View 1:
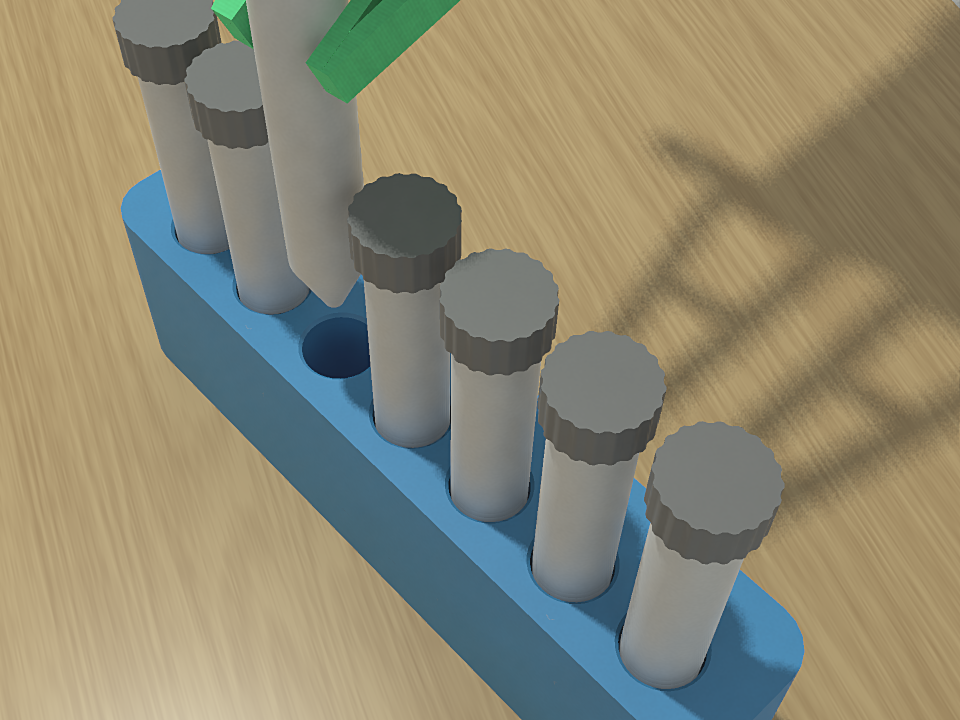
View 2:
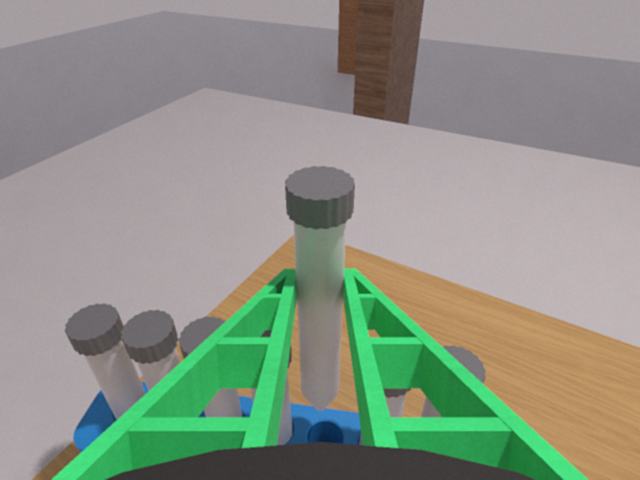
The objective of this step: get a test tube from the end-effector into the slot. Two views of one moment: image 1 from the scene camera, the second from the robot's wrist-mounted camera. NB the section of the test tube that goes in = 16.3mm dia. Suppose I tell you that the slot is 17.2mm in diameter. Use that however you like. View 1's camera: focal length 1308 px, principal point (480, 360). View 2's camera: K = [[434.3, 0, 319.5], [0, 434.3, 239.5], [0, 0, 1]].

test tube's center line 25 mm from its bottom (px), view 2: (320, 371)
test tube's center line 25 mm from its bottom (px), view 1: (324, 219)
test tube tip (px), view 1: (334, 299)
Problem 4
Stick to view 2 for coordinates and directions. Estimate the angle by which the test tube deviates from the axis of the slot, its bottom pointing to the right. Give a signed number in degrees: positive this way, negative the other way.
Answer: 0
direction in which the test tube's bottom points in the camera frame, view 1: [-0.01, 0.58, 0.81]
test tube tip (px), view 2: (320, 406)
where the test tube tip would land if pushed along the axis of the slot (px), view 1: (340, 358)
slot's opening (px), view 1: (340, 345)
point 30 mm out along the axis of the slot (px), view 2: (325, 400)
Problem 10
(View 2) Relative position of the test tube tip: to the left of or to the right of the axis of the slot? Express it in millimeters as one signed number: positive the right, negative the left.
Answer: -2.5
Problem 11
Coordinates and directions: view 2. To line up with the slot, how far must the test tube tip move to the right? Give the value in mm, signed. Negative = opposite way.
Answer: 2.5
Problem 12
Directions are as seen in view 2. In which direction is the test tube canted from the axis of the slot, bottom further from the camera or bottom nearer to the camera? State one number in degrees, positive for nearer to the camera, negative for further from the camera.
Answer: 1
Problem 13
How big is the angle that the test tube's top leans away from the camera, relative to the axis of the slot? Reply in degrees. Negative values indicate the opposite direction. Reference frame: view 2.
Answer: 1
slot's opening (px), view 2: (325, 436)
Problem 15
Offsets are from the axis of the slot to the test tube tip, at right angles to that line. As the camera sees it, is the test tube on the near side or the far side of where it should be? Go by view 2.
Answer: the far side
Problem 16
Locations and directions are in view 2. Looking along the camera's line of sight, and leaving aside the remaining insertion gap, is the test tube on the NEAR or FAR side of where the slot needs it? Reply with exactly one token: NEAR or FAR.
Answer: FAR
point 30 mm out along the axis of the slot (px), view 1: (330, 257)
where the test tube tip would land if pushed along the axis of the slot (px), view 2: (320, 431)
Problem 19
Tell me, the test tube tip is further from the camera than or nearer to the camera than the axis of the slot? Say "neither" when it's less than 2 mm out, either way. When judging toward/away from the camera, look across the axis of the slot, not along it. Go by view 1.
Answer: nearer
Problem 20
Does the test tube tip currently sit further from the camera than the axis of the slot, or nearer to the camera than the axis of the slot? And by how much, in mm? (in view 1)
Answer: 3.6 mm nearer
